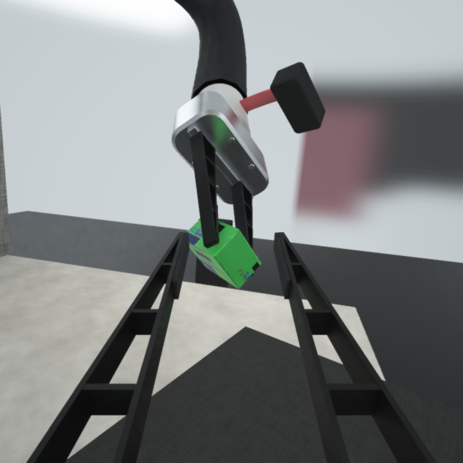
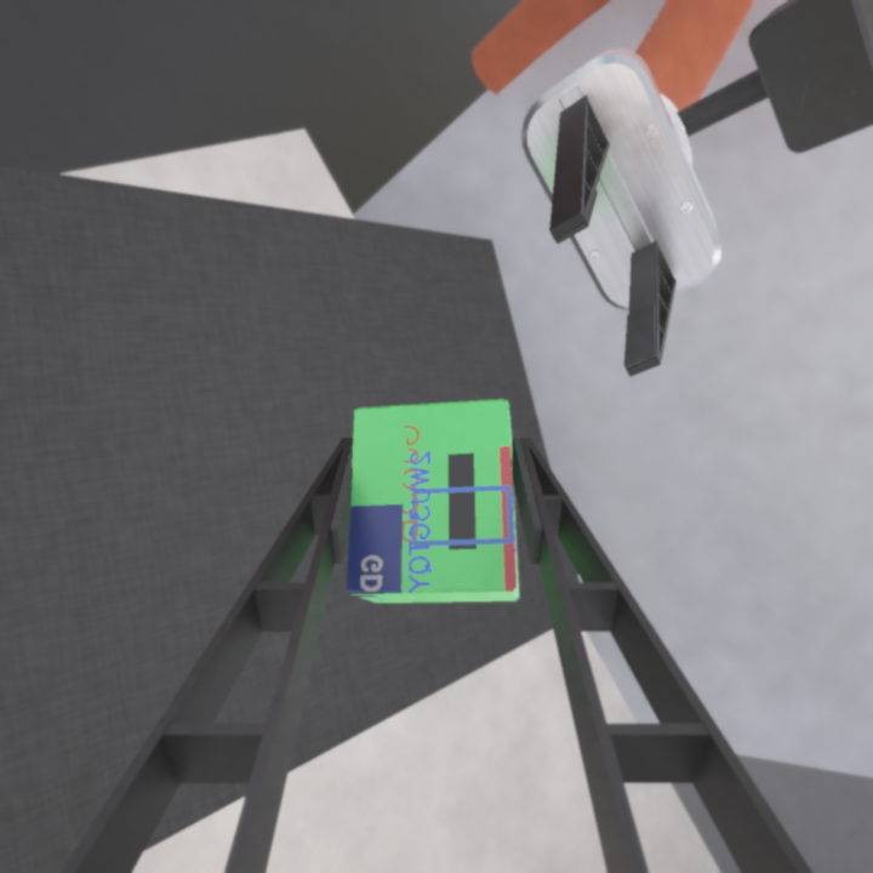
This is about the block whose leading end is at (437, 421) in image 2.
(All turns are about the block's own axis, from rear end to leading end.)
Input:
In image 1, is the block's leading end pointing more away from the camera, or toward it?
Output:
Toward

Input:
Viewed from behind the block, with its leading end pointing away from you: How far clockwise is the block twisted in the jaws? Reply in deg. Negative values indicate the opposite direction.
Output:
-9

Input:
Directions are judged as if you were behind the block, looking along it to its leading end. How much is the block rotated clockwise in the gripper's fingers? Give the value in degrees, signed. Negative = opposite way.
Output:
-9
